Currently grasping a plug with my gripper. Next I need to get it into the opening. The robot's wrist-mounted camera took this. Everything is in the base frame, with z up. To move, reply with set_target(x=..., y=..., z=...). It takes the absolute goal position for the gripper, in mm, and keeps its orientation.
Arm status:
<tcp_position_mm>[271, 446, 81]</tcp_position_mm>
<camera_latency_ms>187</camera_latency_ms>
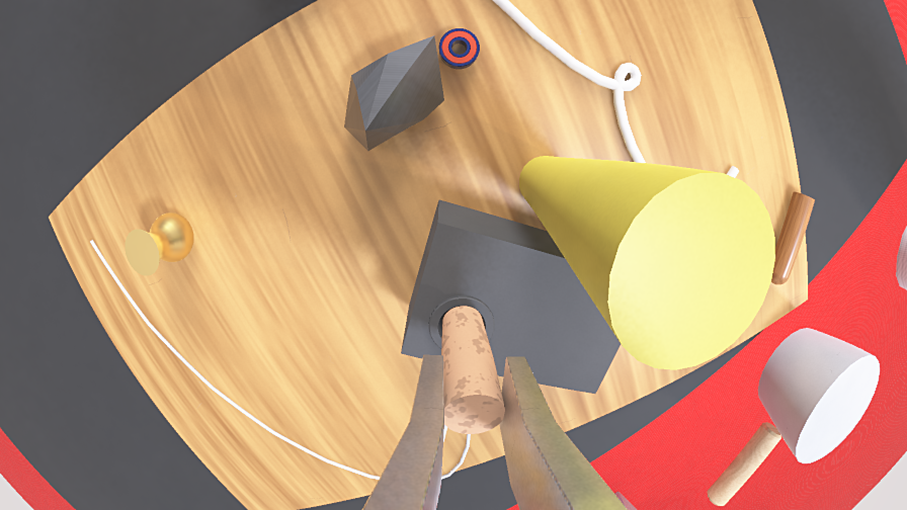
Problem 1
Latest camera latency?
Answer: 187 ms

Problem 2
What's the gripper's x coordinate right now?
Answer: 271
